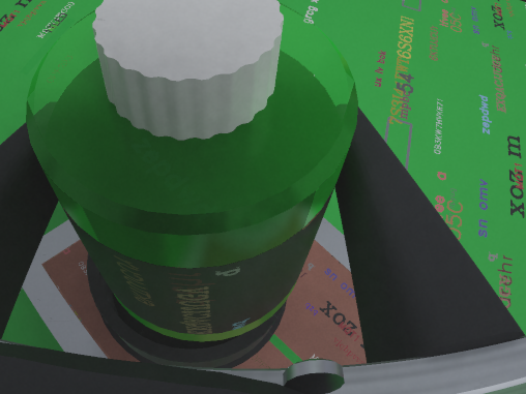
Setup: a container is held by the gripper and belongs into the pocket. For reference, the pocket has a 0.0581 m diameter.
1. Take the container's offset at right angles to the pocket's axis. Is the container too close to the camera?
Yes.

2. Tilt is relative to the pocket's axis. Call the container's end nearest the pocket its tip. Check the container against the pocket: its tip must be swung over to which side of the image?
Left

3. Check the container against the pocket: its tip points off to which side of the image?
Right

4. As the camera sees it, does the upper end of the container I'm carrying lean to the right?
No

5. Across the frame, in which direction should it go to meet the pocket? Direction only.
left

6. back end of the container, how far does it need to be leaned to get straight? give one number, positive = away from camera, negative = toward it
-2.8°

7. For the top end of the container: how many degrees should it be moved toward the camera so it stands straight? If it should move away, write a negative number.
+2.8°
